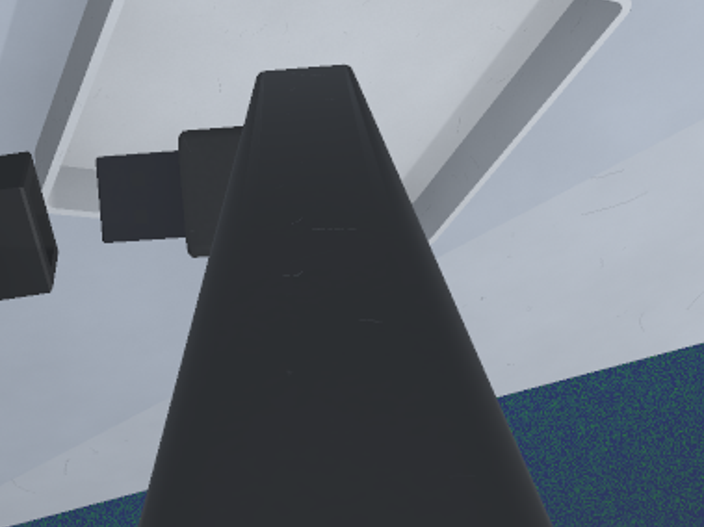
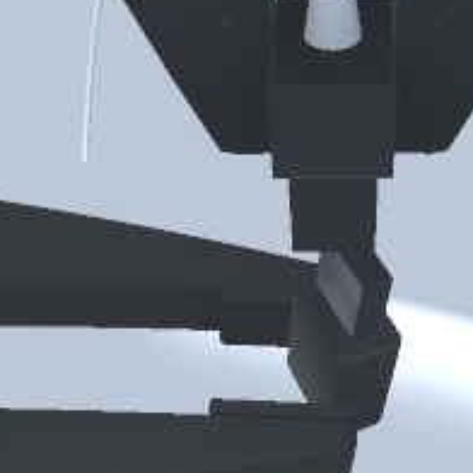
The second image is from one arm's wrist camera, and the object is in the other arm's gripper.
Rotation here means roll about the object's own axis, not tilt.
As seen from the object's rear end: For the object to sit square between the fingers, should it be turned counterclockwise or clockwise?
counterclockwise
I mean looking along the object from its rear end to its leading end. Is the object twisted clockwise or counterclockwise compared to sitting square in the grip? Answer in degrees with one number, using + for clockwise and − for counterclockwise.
27.2
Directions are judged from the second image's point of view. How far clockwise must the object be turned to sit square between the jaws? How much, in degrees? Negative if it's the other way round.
27.2
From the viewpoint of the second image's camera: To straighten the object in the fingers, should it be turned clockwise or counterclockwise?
clockwise
